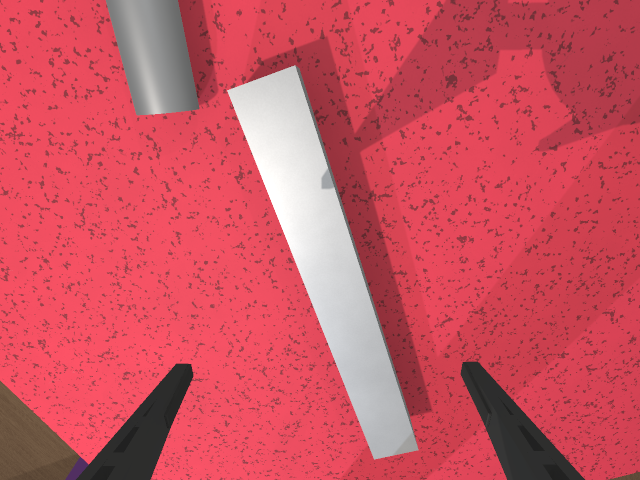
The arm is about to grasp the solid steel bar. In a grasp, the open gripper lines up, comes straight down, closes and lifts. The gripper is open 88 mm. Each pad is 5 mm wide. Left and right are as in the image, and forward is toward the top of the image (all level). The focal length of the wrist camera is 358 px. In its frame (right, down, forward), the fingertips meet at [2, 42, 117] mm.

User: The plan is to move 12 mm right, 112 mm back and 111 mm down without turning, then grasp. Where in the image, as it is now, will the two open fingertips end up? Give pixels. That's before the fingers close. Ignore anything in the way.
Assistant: [281, 376] and [400, 376]

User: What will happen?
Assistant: It swings in the fingers, since they grip too far from its center of mass.

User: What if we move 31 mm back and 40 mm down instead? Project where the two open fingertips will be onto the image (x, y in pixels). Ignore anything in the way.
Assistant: [230, 359] and [420, 358]

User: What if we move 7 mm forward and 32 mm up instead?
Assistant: [143, 442] and [513, 441]
